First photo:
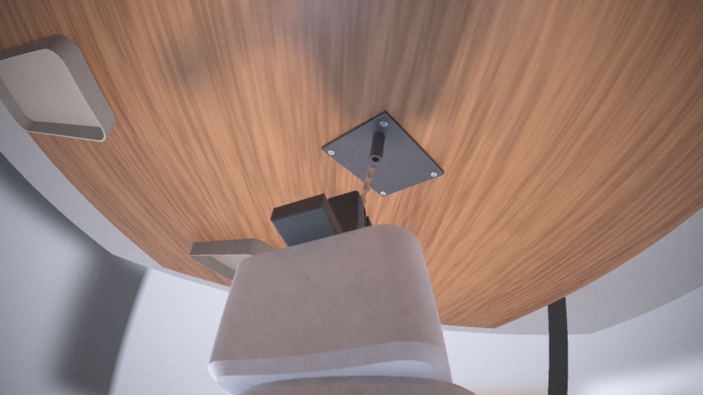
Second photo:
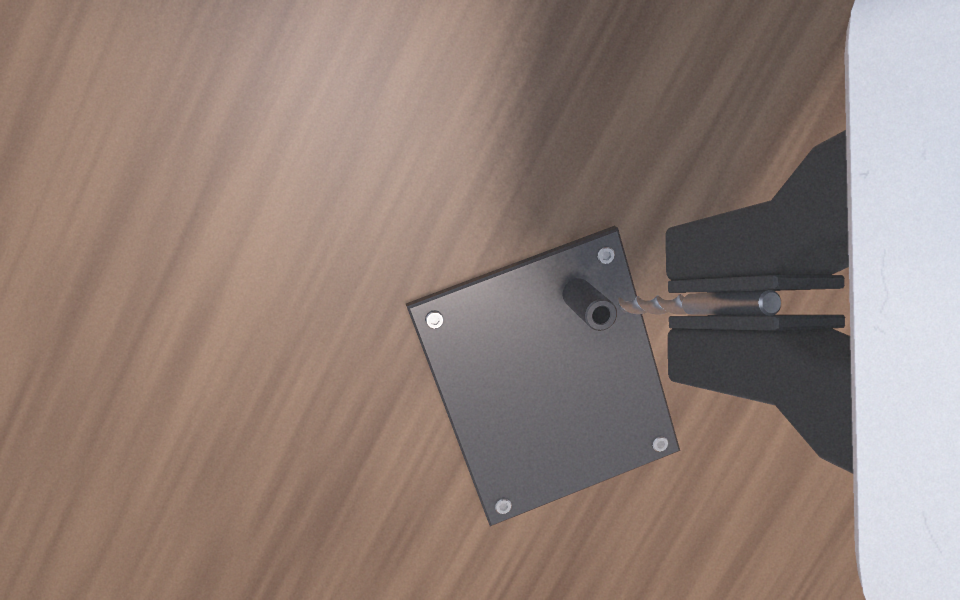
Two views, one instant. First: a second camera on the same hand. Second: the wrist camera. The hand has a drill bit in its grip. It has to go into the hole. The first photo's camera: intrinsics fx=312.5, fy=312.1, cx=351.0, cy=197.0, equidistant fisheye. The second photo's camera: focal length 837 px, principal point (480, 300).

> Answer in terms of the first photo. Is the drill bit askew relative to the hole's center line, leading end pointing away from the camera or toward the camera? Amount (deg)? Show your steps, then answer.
Leading end at (373, 165)
30 mm back along its center line: (363, 198)
If it were straight, that would be at (366, 209)
The difference has a component of 8.5 px toward the camera
At about 1.04 px/mm, that's 8.5 / 1.04 = 8.2 mm
Its back end leans asin(8.2 / 30) = 16° that way, so its leading end points away from the camera
=> 16° away
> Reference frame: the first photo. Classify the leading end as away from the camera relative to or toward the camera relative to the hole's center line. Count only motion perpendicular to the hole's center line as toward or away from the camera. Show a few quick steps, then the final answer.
The first photo: leading end at (373, 165), hole at (375, 159)
The second photo: leading end at (622, 305), hole at (601, 315)
Let g be the gap along the axis, d the offset away from the first photo's camera, and s the offset to the right in the first photo
s ≈ -0.7 mm
In the first photo it looks 3.5 mm out along the axis: 0.76 g + 0.65 d = 3.5
In the second photo it looks -4.9 mm across the axis (down is positive): 0.96 d - 0.27 s = -4.9
Solving: g = 9.1 mm, d = -5.3 mm
=> Toward
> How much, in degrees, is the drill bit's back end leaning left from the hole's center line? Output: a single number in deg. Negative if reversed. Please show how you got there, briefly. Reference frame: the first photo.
Leading end at (373, 165)
30 mm back along its center line: (363, 198)
If it were straight, that would be at (366, 209)
The difference has a component of 5.0 px left
At about 1.96 px/mm, that's 5.0 / 1.96 = 2.6 mm
Its back end leans asin(2.6 / 30) = 5° that way, so its leading end points right
=> 5
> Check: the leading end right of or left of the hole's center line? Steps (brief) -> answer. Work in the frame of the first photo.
Leading end at (373, 165), hole at (375, 159)
Gap along the axis ≈ 9.0 mm
Pushed straight in, it lands at (375, 153)
Its miss has a component of 1.1 px left
Scale that way ≈ 1.67 px/mm
Offset = 1.1 / 1.67 = 0.7 mm
=> Left
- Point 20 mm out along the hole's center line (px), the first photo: (371, 186)
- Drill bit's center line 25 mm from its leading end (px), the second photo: (671, 304)
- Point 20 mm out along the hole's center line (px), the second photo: (630, 341)
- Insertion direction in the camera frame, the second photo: [-0.18, -0.27, 0.95]
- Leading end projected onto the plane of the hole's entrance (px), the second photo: (609, 294)
